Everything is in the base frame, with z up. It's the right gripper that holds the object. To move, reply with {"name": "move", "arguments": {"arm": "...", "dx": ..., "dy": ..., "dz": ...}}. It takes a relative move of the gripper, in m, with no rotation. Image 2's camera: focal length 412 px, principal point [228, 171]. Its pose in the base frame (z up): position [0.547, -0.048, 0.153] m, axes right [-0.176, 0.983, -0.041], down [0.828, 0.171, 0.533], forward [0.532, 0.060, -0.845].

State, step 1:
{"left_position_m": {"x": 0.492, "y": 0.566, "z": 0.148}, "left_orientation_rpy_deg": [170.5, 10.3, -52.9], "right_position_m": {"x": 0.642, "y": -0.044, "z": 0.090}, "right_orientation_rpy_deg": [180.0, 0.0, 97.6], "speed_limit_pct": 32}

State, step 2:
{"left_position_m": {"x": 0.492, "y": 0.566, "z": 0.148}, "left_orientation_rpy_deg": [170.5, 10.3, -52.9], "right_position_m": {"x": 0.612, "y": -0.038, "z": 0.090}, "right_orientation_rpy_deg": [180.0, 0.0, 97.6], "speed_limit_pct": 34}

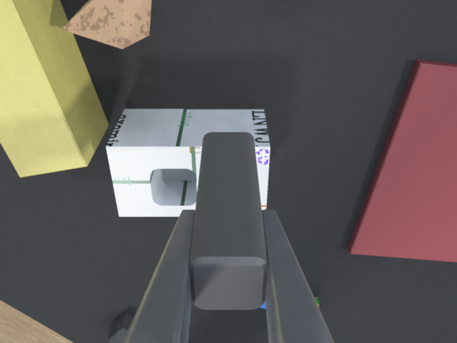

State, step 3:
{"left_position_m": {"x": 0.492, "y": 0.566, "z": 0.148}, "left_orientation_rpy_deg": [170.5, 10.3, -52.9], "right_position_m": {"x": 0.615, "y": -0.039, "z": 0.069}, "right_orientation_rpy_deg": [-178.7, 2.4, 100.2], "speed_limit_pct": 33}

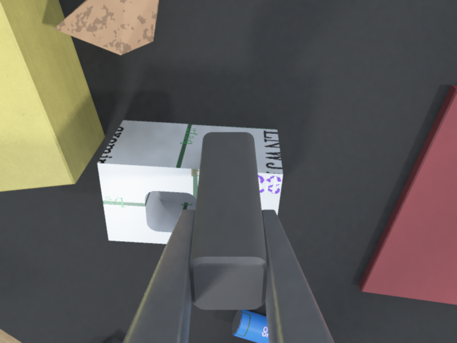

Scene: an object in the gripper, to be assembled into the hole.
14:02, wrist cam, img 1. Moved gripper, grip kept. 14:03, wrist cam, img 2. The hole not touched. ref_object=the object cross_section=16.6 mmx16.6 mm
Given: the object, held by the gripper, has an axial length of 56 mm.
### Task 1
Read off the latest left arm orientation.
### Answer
[170.5, 10.3, -52.9]
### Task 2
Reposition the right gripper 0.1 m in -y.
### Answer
{"name": "move", "arguments": {"arm": "right", "dx": 0.000, "dy": -0.100, "dz": 0.000}}
